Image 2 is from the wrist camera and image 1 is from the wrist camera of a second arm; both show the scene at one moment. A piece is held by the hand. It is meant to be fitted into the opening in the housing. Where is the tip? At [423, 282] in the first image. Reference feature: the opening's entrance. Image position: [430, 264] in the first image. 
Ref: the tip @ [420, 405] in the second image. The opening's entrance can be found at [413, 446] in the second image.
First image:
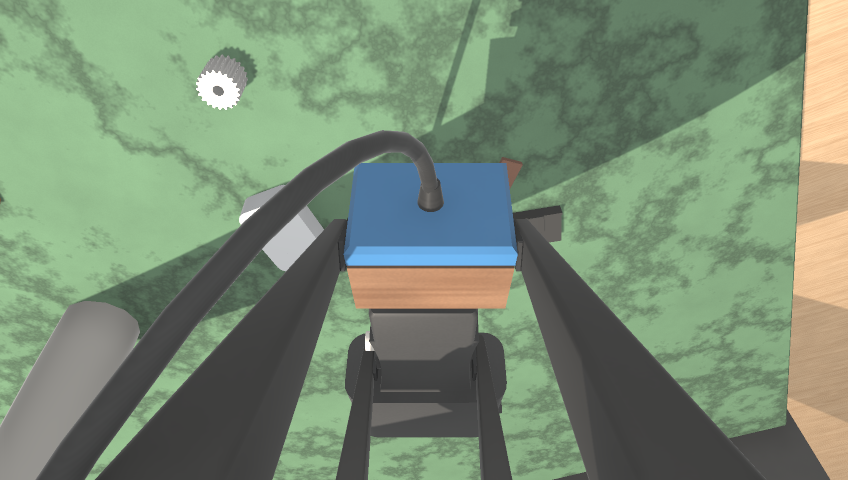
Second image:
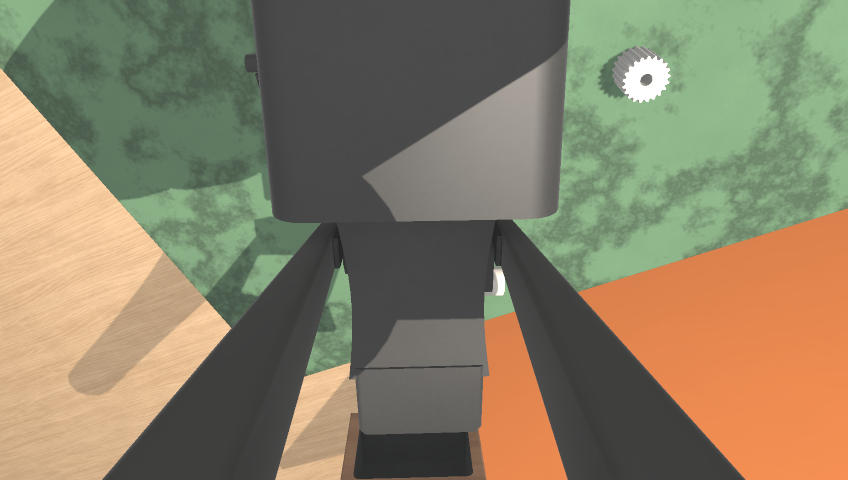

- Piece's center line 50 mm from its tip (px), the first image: [425, 358]
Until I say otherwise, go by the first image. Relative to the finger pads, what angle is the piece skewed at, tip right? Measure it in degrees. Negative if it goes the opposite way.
0
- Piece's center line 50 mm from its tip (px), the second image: [416, 226]
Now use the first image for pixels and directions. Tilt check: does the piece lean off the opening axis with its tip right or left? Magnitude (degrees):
0°
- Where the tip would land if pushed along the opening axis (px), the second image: [420, 440]
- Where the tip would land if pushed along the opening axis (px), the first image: [423, 258]
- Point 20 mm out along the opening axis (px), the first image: [430, 303]
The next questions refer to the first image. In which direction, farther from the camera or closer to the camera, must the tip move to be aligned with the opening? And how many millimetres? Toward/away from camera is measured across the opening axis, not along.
Closer, 1.9 mm
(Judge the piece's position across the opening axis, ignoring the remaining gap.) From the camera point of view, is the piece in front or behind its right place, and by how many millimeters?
Behind, 1.9 mm
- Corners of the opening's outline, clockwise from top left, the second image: [360, 419], [466, 417], [473, 476], [352, 479]
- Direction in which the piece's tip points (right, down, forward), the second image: [0.01, 0.92, 0.40]
